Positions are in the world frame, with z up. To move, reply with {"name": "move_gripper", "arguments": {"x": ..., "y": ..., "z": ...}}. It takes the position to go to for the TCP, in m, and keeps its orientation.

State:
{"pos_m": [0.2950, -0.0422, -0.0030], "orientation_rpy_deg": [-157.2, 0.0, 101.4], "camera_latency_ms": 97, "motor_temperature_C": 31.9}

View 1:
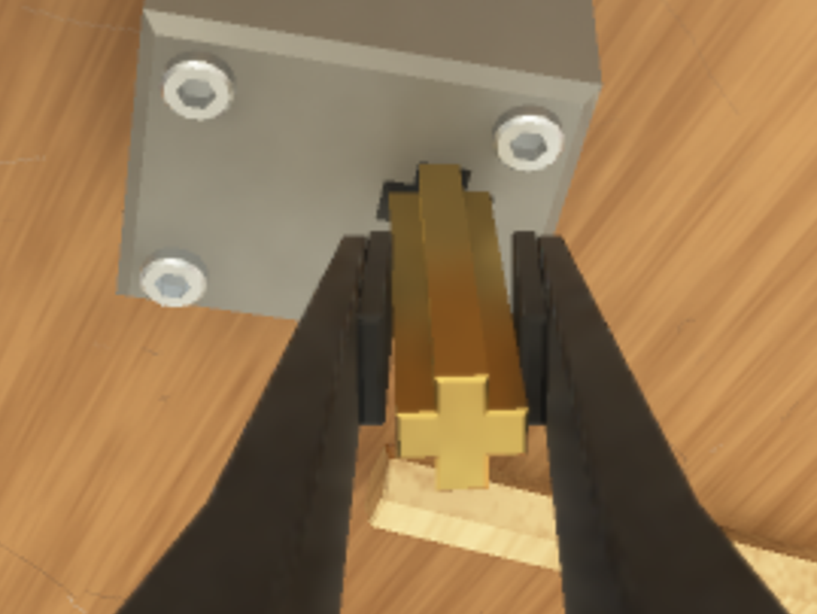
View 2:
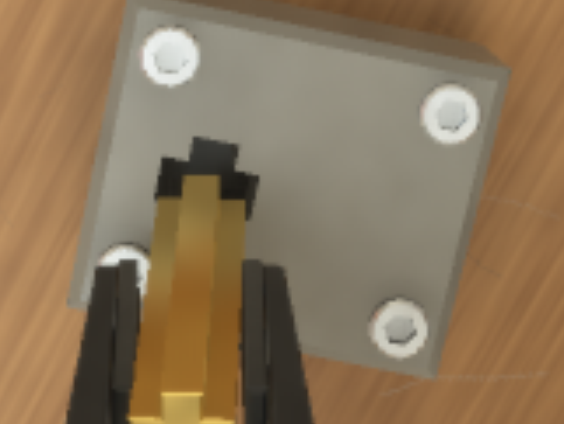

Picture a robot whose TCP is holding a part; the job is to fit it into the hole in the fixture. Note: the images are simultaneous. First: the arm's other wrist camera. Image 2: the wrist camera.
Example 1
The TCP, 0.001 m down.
{"name": "move_gripper", "arguments": {"x": 0.2950, "y": -0.0422, "z": -0.0040}}

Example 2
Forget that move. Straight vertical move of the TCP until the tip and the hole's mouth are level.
{"name": "move_gripper", "arguments": {"x": 0.2950, "y": -0.0422, "z": -0.0055}}
